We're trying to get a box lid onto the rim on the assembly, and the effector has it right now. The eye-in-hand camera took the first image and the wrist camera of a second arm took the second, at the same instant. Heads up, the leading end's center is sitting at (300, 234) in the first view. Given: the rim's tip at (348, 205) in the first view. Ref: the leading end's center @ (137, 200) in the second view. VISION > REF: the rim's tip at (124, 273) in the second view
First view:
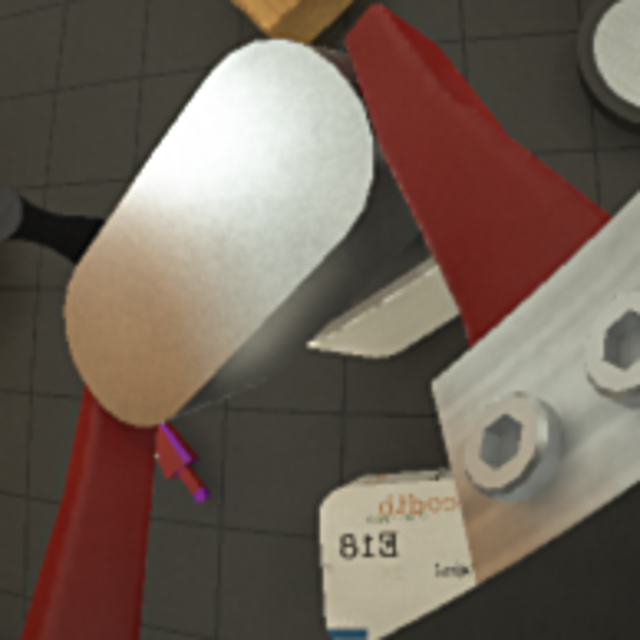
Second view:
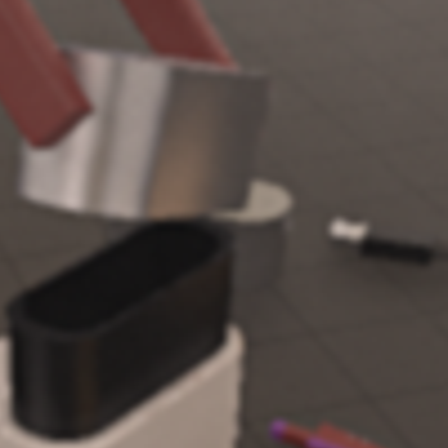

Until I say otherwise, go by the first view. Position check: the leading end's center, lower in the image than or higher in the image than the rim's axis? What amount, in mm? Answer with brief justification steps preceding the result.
Leading end at (300, 234), rim at (348, 205)
Gap along the axis ≈ 11.3 mm
Pushed straight on, it lands at (320, 246)
Its miss has a component of 39.2 px toward the bottom of the picture
Scale that way ≈ 5.81 px/mm
Offset = 39.2 / 5.81 = 6.7 mm
So: 6.7 mm lower

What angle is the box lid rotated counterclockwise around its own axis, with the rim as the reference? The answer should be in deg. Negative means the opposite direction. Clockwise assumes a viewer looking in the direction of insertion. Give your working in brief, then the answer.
Across its leading end, its midline runs from (251, 172) to (353, 300)
Matched to the rim, that would run from (257, 165) to (345, 306)
So it's rolled about 7° counterclockwise
So: 7

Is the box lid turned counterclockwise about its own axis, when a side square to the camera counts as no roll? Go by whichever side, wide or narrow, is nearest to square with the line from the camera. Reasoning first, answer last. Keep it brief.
Across its leading end, its midline runs from (251, 172) to (353, 300)
Square to the camera, that would run from (286, 149) to (314, 319)
So it's rolled about 34° counterclockwise
So: Yes

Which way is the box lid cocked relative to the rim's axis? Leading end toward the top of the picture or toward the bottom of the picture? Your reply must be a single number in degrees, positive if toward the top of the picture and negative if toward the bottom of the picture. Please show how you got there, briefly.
Leading end at (300, 234)
20 mm back along its center line: (220, 248)
If it were straight, that would be at (254, 206)
The difference has a component of 36.4 px toward the bottom of the picture
At about 7.39 px/mm, that's 36.4 / 7.39 = 4.9 mm
Its back end leans asin(4.9 / 20) = 14° that way, so its leading end points toward the top of the picture
So: 14

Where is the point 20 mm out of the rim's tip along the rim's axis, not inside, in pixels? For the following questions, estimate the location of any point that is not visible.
(314, 174)

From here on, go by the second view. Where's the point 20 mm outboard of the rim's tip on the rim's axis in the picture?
(126, 177)

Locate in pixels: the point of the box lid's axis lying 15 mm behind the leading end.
(151, 121)

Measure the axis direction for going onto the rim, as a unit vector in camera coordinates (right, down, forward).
[0.05, 0.79, 0.61]

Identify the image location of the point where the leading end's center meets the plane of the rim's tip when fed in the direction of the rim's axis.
(135, 253)
